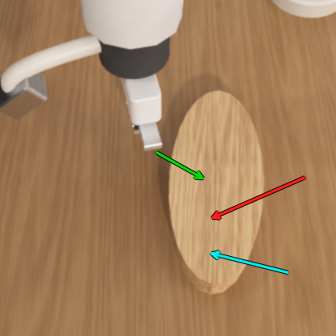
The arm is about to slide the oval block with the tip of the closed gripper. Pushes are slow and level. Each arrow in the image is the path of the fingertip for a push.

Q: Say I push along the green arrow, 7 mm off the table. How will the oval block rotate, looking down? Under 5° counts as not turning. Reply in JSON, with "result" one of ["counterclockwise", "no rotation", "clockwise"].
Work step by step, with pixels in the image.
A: The push goes from [156, 152] to [202, 178].
In the image, it goes mostly right.
The center of mass is at [215, 183].
The push's line passes through the center of mass.
Pushing right, through the center of mass, slides it with almost no turn.
Answer: {"result": "no rotation"}
